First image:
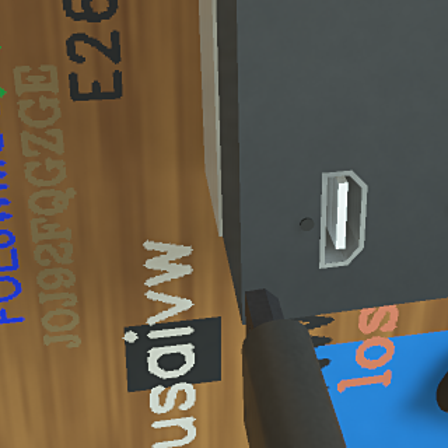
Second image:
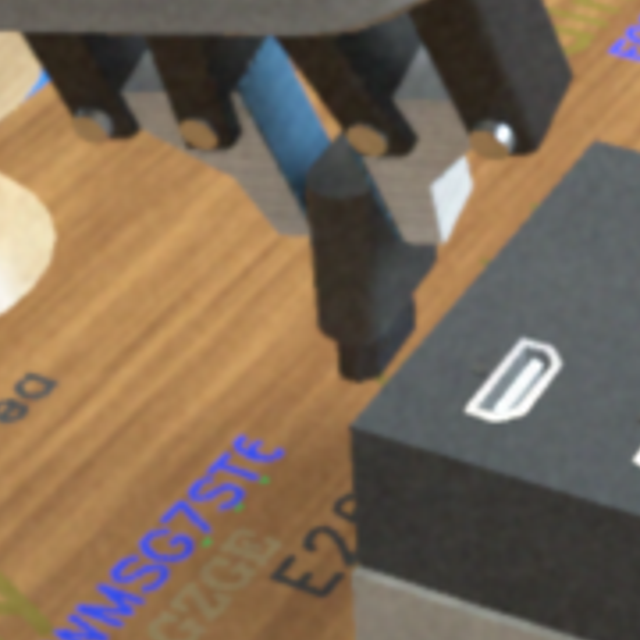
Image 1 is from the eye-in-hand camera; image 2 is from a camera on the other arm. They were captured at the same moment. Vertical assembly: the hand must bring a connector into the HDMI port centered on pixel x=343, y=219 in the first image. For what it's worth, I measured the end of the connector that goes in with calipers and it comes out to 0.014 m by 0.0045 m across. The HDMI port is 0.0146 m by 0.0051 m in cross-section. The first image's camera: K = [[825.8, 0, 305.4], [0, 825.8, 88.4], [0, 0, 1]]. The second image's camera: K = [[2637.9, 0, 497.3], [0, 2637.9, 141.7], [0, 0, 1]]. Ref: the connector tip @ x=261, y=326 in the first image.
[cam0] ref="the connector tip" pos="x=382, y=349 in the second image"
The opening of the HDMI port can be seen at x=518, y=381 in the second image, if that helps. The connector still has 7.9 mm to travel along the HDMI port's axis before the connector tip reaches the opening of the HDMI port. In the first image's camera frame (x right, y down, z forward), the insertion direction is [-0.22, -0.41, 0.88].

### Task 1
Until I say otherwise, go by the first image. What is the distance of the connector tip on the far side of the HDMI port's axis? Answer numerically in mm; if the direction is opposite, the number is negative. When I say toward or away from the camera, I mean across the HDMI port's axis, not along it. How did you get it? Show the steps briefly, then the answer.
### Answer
The first image: tip at x=261, y=326, HDMI port at x=343, y=219
The second image: tip at x=382, y=349, HDMI port at x=518, y=381
Let g be the gap along the axis, d the offset away from the first image's camera, and s the offset to the right in the first image
s ≈ -15.7 mm
In the first image it looks 8.4 mm out along the axis: 0.6 g + 0.79 d + 0.09 s = 8.4
In the second image it looks 4.1 mm out along the axis: 0.79 g - 0.6 d - 0.11 s = 4.1
Solving: g = 7.9 mm, d = 6.4 mm
=> 6.4
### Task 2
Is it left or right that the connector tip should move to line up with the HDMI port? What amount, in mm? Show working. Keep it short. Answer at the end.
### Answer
Tip at x=261, y=326, HDMI port at x=343, y=219
Gap along the axis ≈ 7.9 mm
Pushed straight in, it lands at x=252, y=290
Its miss has a component of 109.0 px left
Scale that way ≈ 6.95 px/mm
Offset = 109.0 / 6.95 = 15.7 mm
=> 15.7 mm right
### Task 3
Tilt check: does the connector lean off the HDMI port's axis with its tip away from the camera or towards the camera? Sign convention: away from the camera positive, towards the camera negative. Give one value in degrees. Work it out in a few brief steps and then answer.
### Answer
If it were straight, the connector would be seen about 42° from end-on
It's seen about 46° from end-on
Its back end leans 46 - 42 = 4° away from the camera, so its tip points towards the camera
=> -4
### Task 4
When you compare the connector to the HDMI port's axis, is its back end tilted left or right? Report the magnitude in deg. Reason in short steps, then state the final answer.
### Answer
Tip at x=261, y=326
10 mm back along its center line: x=276, y=383
If it were straight, that would be at x=275, y=379
The difference has a component of 0.1 px right
At about 7.99 px/mm, that's 0.1 / 7.99 = 0.0 mm
Its back end leans asin(0.0 / 10) = 0° that way
=> 0°
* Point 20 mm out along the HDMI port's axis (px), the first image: x=385, y=310
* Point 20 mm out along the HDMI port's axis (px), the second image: x=516, y=249
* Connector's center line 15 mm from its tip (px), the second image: x=375, y=254
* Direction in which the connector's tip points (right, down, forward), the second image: [0.03, 0.80, 0.60]
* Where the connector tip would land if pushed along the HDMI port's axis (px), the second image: x=384, y=400
